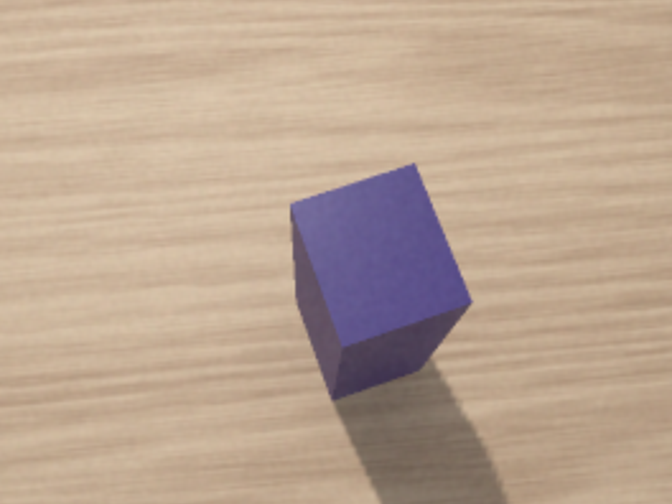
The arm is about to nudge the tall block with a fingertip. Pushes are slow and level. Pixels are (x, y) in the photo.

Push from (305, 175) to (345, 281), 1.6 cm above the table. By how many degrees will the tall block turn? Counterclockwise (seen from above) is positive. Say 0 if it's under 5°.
0
